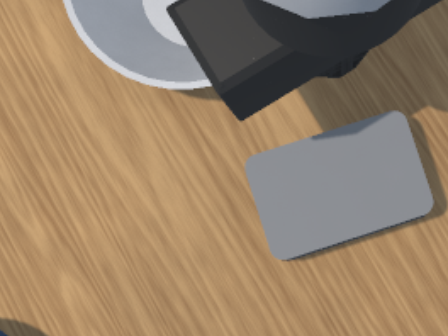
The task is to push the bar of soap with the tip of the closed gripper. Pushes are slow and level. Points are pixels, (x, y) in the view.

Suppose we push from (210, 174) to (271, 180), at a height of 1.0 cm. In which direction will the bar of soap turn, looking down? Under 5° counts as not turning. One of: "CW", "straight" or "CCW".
straight
